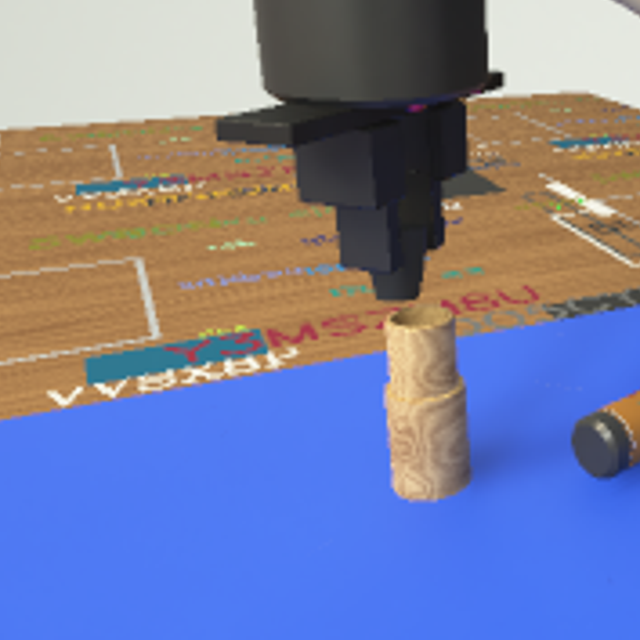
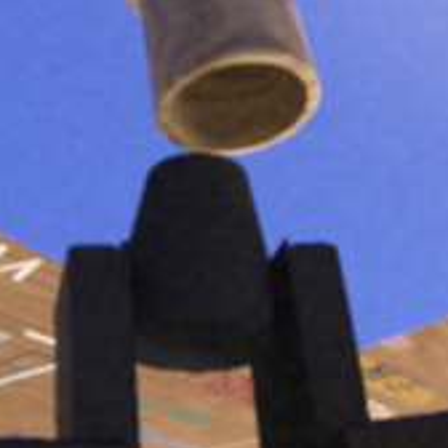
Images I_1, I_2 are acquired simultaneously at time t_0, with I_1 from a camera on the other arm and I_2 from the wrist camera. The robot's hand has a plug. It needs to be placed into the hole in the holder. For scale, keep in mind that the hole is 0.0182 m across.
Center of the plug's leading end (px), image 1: [397, 297]
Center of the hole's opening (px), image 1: [419, 316]
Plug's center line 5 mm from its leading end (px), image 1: [397, 282]
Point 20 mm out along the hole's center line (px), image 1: [415, 257]
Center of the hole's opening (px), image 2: [238, 109]
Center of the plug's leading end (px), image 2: [197, 180]
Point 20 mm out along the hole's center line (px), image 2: [265, 253]
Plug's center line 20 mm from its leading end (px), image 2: [194, 324]
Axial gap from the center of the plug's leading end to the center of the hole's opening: 4 mm
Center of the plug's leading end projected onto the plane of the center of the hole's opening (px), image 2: [193, 153]
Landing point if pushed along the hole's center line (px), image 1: [398, 309]
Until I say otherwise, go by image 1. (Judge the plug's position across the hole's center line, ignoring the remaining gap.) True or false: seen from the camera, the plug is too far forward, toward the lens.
False
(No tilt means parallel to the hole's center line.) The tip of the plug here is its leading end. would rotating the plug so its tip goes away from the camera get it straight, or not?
yes
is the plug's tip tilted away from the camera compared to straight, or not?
no
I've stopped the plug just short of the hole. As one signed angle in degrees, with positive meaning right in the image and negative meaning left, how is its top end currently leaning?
2°
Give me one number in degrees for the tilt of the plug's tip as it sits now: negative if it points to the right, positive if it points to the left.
+2°
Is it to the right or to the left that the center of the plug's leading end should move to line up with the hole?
Right
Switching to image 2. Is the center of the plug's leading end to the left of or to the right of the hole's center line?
Left
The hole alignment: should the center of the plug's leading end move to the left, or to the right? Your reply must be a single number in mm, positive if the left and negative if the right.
-7
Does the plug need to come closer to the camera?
Yes.
